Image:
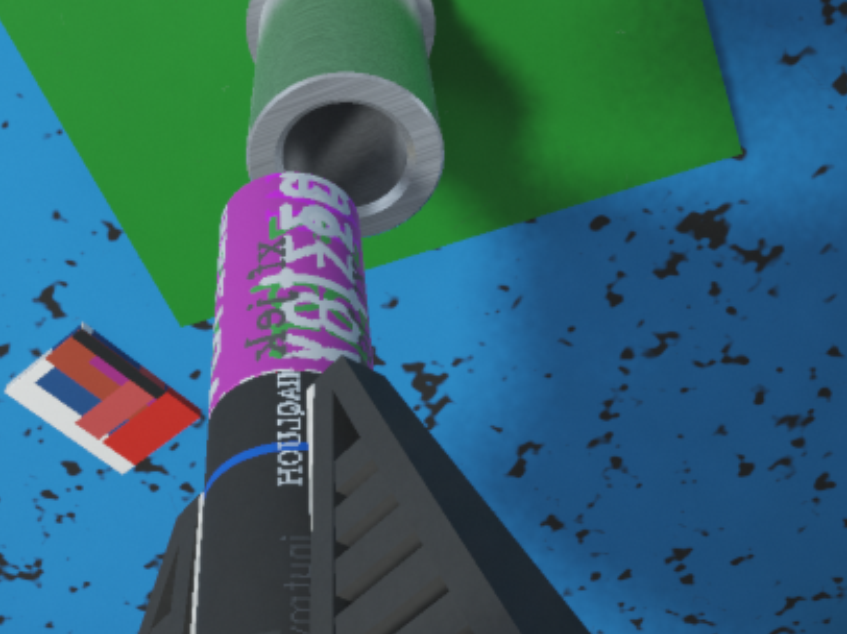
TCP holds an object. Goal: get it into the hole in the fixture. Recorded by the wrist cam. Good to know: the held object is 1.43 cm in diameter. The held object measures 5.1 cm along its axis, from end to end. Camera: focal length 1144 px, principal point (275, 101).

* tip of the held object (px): (290, 225)
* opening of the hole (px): (344, 161)
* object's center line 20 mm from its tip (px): (292, 371)
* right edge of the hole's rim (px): (407, 161)
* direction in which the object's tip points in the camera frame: [0.00, -0.55, 0.83]
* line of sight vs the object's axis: 39.6°
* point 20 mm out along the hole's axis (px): (348, 264)

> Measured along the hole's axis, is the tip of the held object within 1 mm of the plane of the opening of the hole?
no
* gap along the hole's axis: 19 mm
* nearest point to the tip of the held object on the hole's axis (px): (348, 260)
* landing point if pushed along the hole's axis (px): (293, 129)

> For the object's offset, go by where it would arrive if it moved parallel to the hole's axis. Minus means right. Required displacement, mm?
-6 mm

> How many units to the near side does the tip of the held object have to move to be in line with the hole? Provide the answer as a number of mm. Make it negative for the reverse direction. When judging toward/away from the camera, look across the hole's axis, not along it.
-4

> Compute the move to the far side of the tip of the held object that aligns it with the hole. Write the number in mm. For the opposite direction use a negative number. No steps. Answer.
4

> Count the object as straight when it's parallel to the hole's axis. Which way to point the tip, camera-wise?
Away from the camera.

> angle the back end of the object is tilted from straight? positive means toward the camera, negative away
-4.0°

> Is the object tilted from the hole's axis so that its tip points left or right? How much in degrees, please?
left, 1.9°

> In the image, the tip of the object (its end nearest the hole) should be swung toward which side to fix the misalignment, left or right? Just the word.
right
